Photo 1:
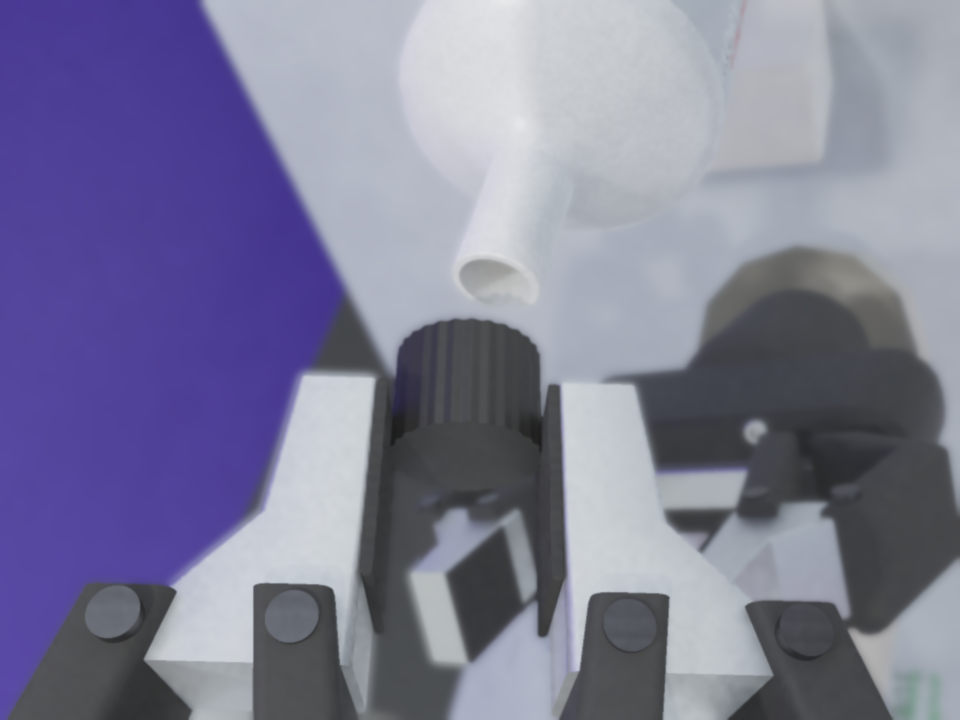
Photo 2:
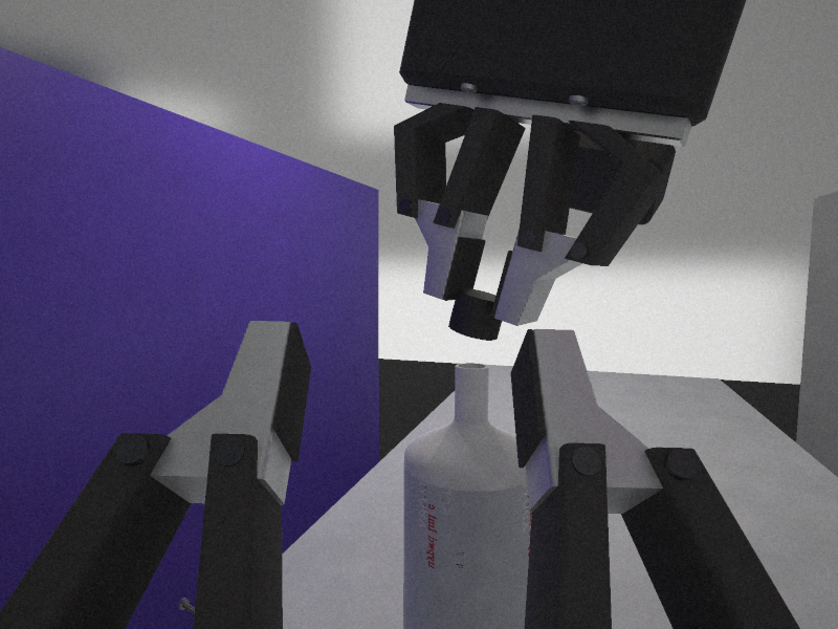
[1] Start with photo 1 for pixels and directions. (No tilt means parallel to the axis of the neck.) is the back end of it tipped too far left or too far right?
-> right
